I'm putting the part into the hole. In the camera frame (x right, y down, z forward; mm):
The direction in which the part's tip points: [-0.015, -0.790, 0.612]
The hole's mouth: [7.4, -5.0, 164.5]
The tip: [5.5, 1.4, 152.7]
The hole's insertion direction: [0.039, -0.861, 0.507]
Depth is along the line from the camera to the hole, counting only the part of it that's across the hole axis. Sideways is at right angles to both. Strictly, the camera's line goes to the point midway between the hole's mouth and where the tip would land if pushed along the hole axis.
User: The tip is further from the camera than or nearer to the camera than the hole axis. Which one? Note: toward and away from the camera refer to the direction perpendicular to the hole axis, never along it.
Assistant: Nearer
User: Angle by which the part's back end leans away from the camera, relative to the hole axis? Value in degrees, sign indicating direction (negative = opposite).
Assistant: -7
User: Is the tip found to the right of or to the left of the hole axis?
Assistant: Left
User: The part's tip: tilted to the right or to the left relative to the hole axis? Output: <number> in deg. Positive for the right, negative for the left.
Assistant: -3
